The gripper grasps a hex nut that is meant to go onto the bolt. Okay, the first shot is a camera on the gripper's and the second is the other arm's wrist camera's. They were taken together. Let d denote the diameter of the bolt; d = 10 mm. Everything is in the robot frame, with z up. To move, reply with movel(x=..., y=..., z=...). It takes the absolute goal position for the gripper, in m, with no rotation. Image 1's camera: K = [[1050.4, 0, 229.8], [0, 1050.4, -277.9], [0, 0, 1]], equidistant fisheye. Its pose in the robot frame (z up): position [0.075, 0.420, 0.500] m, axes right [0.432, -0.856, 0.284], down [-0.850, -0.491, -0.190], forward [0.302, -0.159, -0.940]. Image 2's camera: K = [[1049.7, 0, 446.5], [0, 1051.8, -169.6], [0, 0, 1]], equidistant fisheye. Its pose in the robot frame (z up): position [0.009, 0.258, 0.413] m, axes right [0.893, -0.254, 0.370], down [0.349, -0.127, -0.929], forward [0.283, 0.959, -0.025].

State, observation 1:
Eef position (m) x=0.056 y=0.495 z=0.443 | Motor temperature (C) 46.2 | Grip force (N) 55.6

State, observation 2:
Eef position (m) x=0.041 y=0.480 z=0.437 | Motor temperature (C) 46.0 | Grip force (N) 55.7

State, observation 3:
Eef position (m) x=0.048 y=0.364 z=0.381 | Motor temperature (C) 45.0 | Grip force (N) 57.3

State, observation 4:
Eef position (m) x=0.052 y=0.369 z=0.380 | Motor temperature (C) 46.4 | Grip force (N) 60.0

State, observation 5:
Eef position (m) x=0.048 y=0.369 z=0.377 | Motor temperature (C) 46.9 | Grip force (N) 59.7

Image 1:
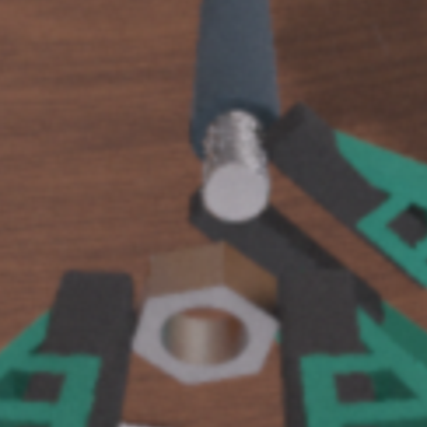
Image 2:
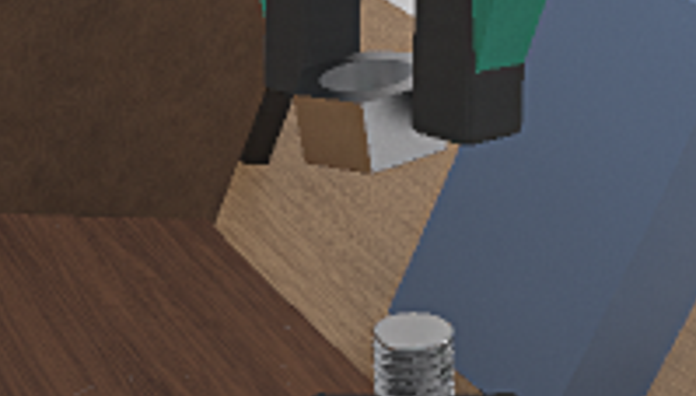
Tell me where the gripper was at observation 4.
x=0.052 y=0.369 z=0.380

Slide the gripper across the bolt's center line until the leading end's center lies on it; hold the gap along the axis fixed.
movel(x=0.051, y=0.366, z=0.378)
